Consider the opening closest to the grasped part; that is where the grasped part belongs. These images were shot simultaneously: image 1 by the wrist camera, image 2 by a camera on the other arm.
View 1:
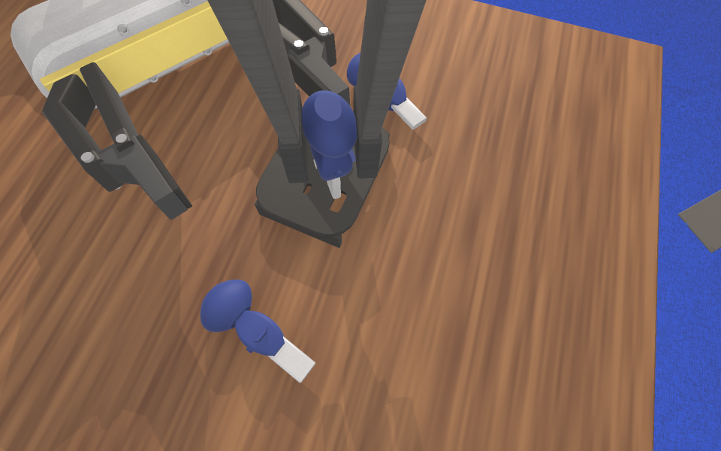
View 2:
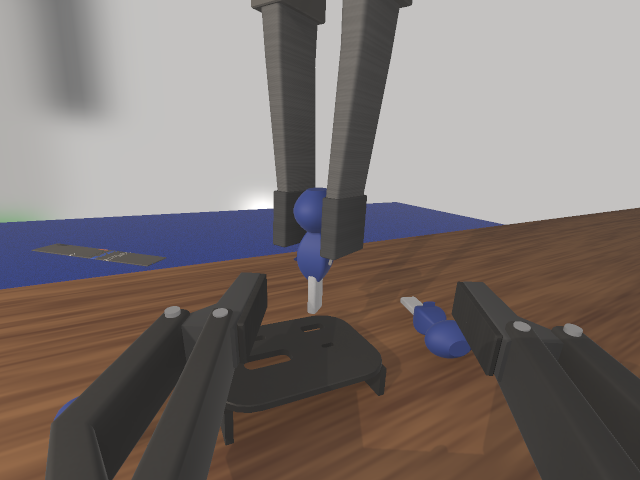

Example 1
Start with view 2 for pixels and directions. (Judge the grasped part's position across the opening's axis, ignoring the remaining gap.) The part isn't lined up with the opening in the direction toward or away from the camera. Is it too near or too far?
Too near
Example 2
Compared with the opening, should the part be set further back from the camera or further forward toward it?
Further back
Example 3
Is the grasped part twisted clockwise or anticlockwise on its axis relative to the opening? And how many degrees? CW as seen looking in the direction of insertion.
44° anticlockwise
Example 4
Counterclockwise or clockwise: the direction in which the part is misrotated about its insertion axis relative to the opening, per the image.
counterclockwise
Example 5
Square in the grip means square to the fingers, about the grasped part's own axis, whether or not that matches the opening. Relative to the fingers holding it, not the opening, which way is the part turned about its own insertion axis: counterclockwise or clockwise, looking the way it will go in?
Counterclockwise
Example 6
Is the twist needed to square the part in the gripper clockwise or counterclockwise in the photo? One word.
clockwise
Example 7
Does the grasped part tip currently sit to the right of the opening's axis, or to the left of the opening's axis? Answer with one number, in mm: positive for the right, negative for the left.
0.9
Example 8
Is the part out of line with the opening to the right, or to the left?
right
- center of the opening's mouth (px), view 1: [338, 201]
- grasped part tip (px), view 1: [333, 189]
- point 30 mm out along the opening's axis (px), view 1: [336, 172]
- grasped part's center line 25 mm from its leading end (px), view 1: [331, 161]
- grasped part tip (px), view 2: [314, 309]
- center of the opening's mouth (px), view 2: [312, 327]
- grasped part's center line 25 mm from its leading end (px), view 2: [316, 261]
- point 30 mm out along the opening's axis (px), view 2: [314, 272]
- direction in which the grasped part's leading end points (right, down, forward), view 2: [-0.03, 0.96, 0.29]
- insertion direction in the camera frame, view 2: [-0.05, 0.96, 0.26]
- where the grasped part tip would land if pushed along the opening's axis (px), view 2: [313, 329]
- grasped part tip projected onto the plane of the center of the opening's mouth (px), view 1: [334, 199]
